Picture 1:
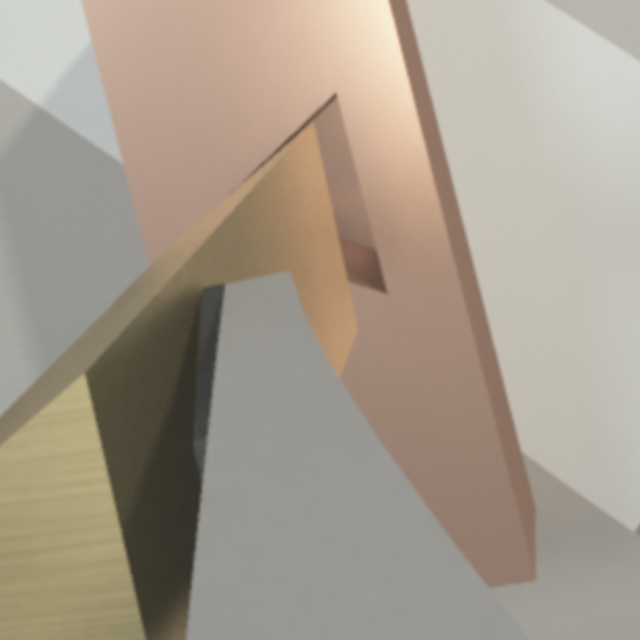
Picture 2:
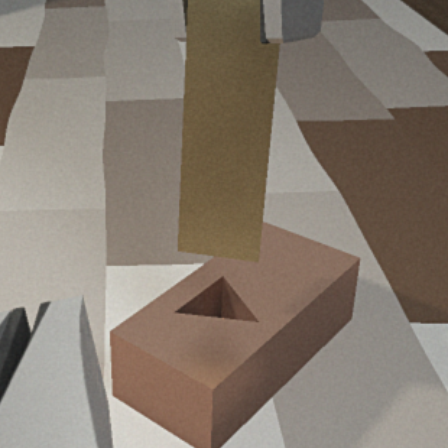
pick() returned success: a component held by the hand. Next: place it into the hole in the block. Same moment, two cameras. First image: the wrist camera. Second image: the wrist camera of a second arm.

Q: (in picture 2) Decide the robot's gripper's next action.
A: Turn the component 3° counterclockwise, as seen from its tail end. Then guide it straight in.
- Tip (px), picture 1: (275, 236)
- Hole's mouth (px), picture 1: (303, 206)
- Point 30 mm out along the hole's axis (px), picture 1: (258, 254)
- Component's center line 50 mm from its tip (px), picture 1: (167, 386)
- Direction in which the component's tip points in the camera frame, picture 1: [0.23, -0.12, 0.97]
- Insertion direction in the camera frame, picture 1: [0.23, -0.08, 0.97]
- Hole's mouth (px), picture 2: (218, 302)
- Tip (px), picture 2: (220, 245)
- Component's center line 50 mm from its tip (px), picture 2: (232, 73)
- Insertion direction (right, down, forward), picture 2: [0.05, 0.88, 0.47]
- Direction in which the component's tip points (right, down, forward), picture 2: [0.02, 0.90, 0.44]
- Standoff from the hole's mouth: 19.9 mm
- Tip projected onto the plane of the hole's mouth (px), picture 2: (218, 302)
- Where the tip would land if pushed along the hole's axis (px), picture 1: (303, 206)
